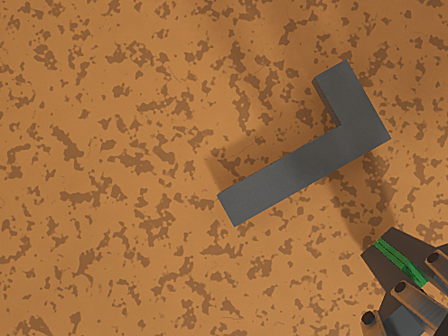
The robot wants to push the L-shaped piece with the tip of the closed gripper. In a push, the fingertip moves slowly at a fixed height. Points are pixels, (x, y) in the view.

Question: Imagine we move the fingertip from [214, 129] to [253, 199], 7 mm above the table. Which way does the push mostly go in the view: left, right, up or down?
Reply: down

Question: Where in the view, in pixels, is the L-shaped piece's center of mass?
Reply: [311, 149]

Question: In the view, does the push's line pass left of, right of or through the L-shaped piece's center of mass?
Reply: Left of it

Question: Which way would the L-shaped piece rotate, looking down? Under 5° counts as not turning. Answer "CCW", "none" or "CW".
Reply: CCW
